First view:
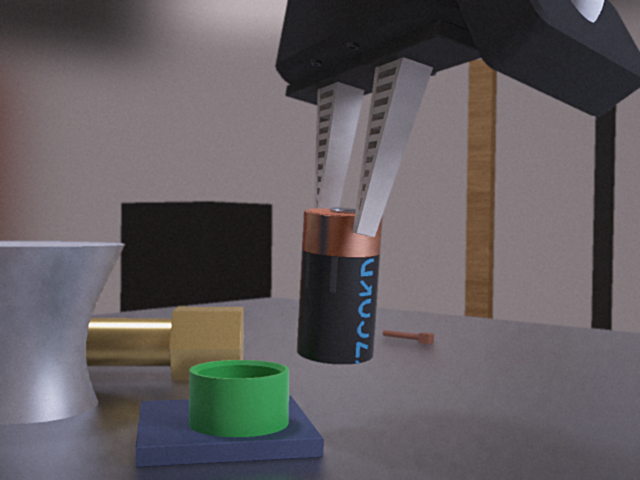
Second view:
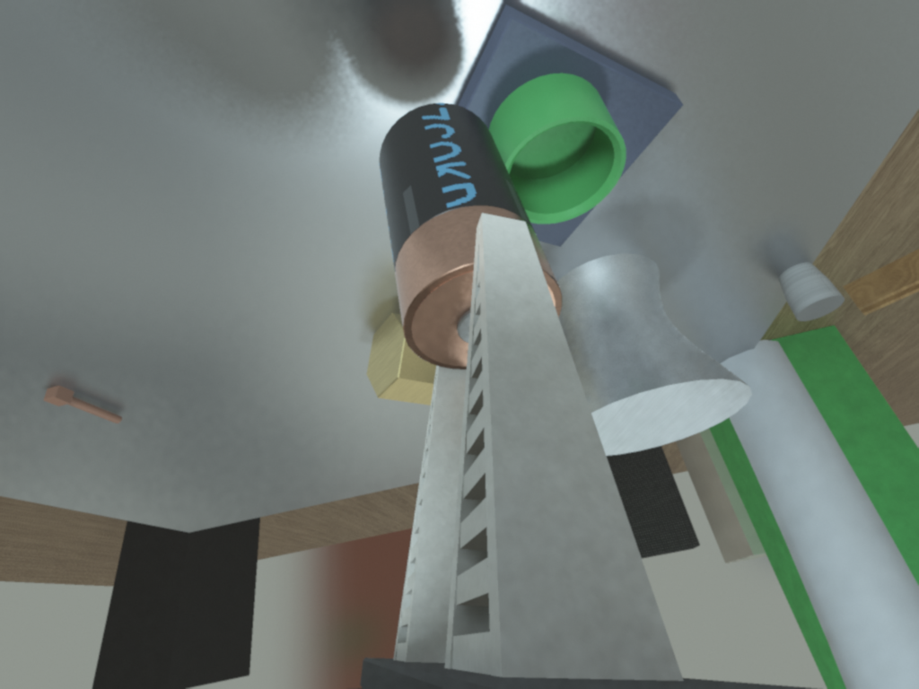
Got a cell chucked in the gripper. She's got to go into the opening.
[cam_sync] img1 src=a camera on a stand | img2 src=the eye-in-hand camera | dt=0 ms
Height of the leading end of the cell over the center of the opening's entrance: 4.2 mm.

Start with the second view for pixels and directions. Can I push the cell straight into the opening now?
No. Swing the cell's rear end 4° to the left and 6° away from the viewer, pivoting on its tip. Move the cell 34 mm to the right and 25 mm away from the viewer. Then guide it straight in.

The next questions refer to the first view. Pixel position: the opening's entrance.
(239, 368)

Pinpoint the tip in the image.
(334, 353)

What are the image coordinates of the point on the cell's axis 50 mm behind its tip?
(341, 238)

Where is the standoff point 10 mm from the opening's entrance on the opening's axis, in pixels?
(239, 344)

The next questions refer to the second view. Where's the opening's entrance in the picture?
(562, 176)

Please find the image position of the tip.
(438, 162)

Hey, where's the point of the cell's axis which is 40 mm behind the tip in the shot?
(464, 255)

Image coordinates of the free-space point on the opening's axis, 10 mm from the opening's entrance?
(570, 197)

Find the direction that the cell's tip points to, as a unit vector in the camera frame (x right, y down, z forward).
[-0.19, -0.78, 0.60]

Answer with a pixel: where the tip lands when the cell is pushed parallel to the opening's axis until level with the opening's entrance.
(436, 152)

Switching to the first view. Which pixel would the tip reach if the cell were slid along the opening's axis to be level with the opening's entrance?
(334, 363)
